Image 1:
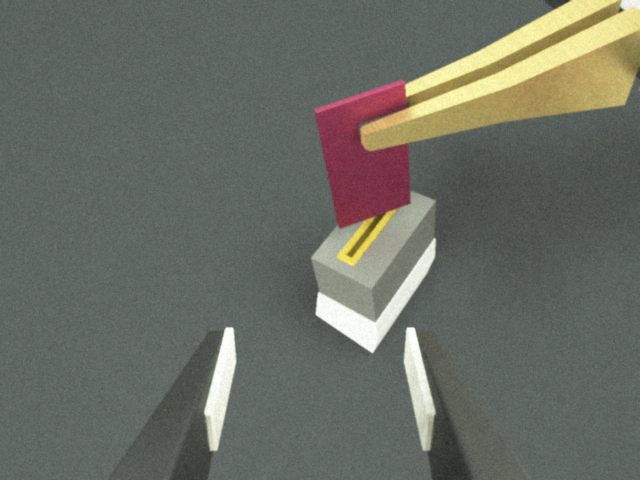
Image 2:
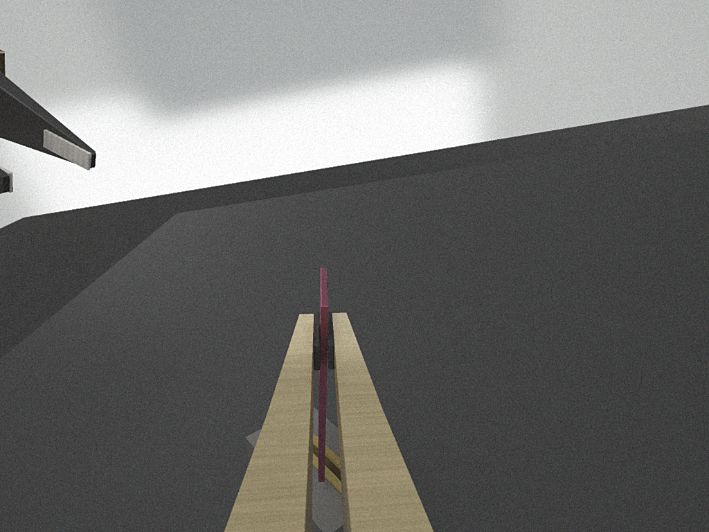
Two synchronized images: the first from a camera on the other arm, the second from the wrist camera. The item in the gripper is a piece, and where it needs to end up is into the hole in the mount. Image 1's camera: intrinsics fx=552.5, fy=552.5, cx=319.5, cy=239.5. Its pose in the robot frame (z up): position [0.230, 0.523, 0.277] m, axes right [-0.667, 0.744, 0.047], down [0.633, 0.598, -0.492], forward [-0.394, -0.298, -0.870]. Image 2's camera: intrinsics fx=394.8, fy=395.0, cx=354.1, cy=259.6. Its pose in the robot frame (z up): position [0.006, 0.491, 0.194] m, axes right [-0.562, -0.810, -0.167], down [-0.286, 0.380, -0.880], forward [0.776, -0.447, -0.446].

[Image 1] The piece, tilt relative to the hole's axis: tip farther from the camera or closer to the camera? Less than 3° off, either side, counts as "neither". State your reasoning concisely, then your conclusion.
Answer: If it were straight, the piece would be seen about 39° from end-on
It's seen about 41° from end-on
Its rear end leans 41 - 39 = 2° farther from the camera, so its tip points closer to the camera
Answer: neither
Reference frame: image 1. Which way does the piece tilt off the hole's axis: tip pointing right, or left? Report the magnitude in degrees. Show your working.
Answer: Tip at x=374, y=215
50 mm back along its center line: x=363, y=128
If it were straight, that would be at x=367, y=131
The difference has a component of 2.7 px left
At about 2.66 px/mm, that's 2.7 / 2.66 = 1.0 mm
Its rear end leans asin(1.0 / 50) = 1° that way, so its tip points right
Answer: 1° right
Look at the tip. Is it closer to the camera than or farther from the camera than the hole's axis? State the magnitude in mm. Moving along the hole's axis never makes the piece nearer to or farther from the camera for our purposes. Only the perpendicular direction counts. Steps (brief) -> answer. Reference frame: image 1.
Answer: Image 1: tip at x=374, y=215, hole at x=370, y=228
Image 2: tip at x=321, y=444, hole at x=317, y=451
Let g be the gap along the axis, d the offset away from image 1's camera, and s the offset to the right in image 1
s ≈ 2.6 mm
In image 1 it looks 5.7 mm out along the axis: 0.61 g + 0.79 d - 0.01 s = 5.7
In image 2 it looks 2.1 mm out along the axis: 0.72 g - 0.23 d - 0.66 s = 2.1
Solving: g = 6.1 mm, d = 2.5 mm
Answer: 2.5 mm farther
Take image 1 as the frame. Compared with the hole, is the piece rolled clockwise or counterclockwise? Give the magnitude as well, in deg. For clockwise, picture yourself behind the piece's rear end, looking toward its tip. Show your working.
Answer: Across its tip, its midline runs from x=338, y=227 to x=409, y=202
Matched to the hole, that would run from x=353, y=241 to x=394, y=190
So it's rolled about 36° clockwise
Answer: 36° clockwise
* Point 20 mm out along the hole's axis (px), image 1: x=367, y=199
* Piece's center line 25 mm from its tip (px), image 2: x=322, y=388
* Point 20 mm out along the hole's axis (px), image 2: x=315, y=408
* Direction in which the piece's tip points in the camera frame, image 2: [-0.04, 0.95, 0.30]
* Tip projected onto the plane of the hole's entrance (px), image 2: x=321, y=457
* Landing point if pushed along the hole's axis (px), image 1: x=375, y=223
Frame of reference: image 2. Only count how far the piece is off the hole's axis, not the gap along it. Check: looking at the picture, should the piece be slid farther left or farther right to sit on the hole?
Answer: Farther left
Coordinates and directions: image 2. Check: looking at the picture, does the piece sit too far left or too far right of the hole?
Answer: Too far right
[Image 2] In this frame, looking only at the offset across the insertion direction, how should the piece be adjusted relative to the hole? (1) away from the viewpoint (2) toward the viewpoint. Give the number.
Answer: 1
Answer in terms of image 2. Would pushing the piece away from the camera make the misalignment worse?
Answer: No
